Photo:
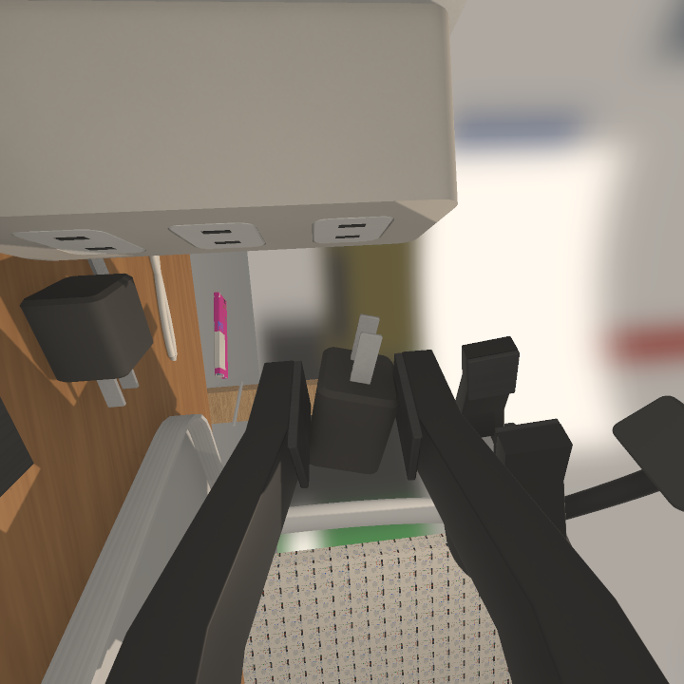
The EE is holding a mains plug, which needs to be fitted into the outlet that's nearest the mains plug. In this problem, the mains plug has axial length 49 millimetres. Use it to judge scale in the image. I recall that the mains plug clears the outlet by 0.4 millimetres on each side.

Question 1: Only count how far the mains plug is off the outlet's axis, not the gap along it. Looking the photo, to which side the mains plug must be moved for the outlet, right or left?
Left
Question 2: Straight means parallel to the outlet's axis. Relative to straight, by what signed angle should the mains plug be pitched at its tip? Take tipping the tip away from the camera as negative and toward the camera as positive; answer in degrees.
-25°
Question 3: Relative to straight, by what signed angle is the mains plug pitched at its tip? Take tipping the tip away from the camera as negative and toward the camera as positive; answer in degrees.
+25°
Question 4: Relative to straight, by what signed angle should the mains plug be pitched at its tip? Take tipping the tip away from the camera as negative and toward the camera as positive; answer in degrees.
-25°
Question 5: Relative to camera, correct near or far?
Far
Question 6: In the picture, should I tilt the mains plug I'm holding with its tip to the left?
Yes
